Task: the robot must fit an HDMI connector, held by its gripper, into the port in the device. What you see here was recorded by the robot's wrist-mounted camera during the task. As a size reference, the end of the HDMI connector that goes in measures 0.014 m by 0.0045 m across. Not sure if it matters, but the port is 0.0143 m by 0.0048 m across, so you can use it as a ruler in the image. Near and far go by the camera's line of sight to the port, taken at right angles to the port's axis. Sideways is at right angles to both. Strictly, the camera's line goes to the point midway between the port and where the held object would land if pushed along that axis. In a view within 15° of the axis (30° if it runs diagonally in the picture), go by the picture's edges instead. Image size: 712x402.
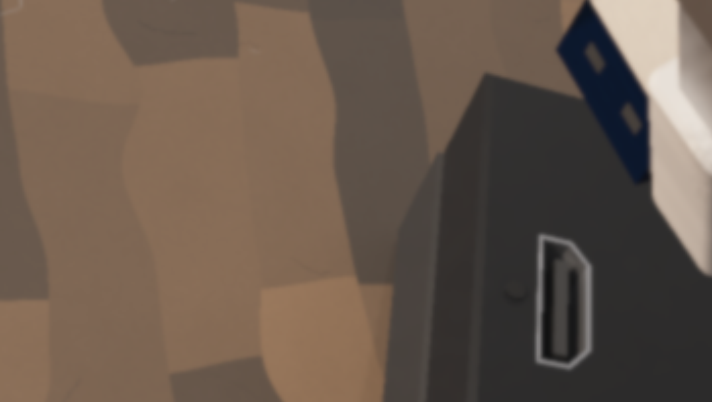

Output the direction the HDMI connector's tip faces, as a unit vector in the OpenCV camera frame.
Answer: [-0.41, 0.51, 0.75]
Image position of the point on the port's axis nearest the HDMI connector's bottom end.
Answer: (686, 126)
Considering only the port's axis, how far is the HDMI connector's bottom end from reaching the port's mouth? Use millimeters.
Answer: 29 mm
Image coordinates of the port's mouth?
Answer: (564, 302)
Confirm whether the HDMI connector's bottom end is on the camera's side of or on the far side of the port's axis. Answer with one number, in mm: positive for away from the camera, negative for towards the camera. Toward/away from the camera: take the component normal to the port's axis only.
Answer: -3
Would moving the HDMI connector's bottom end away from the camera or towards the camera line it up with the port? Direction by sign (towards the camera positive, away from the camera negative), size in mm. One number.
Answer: -3
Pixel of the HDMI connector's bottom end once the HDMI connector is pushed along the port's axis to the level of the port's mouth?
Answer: (500, 294)
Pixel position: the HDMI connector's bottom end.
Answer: (614, 112)
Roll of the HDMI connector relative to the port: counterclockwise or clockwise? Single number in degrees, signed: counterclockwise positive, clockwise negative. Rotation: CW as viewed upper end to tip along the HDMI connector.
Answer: 32
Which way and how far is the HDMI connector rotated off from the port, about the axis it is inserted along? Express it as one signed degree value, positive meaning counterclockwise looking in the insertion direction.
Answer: +32°
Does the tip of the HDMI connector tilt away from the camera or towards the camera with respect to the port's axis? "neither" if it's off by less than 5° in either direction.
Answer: neither
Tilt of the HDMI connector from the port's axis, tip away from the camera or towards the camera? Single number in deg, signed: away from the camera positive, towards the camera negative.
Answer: 2
